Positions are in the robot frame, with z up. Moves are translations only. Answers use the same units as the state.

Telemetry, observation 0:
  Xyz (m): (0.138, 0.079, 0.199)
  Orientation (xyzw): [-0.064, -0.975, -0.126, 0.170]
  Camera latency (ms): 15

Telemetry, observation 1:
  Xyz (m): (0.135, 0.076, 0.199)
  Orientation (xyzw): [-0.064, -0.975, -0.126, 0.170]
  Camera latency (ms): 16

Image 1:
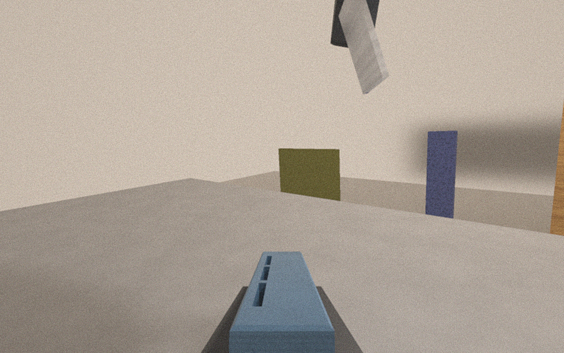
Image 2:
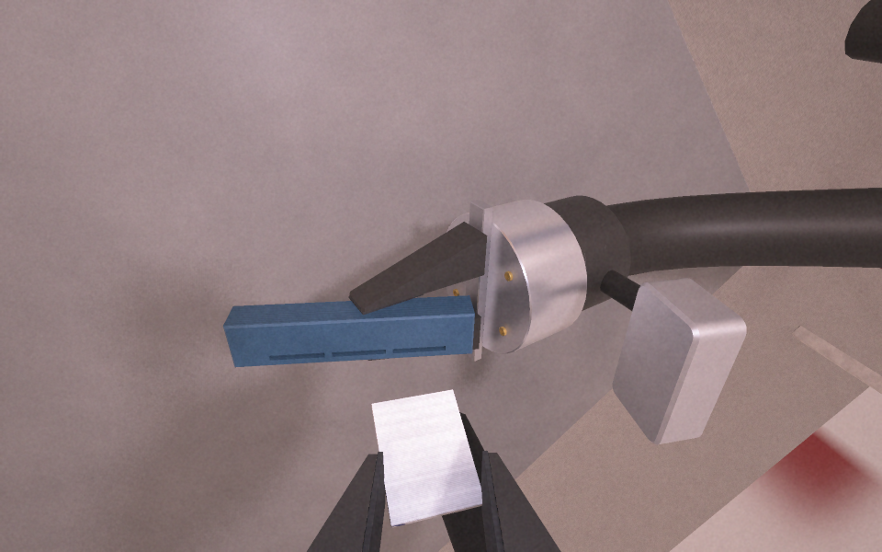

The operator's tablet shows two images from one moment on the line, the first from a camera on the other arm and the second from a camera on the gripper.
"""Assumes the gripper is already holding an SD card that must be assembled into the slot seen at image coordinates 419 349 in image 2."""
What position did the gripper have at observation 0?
(0.138, 0.079, 0.199)
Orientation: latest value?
[-0.064, -0.975, -0.126, 0.170]
